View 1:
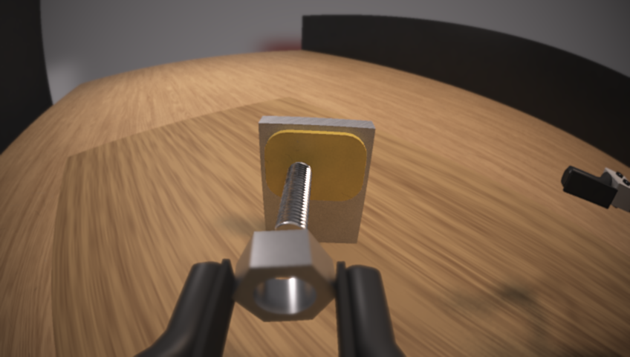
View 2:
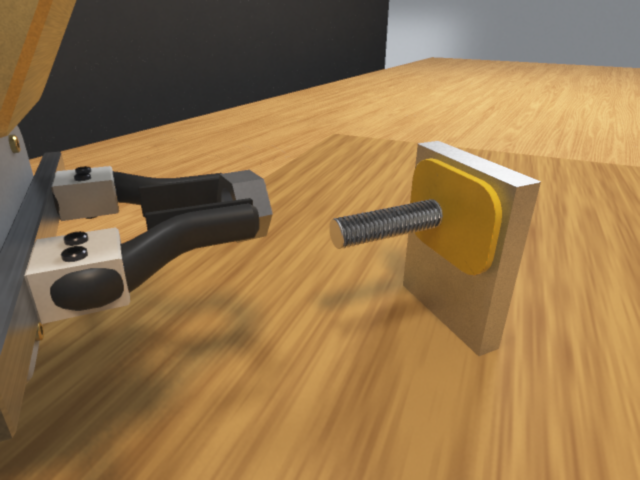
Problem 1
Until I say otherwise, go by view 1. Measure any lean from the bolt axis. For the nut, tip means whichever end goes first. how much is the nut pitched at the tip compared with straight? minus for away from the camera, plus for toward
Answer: -3°

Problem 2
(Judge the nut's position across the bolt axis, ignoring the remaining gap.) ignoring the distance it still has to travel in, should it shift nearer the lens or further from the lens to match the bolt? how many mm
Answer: further from the lens, 18.4 mm

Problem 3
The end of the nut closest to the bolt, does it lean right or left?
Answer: It leans left.

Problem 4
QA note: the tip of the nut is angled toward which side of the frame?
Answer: Left
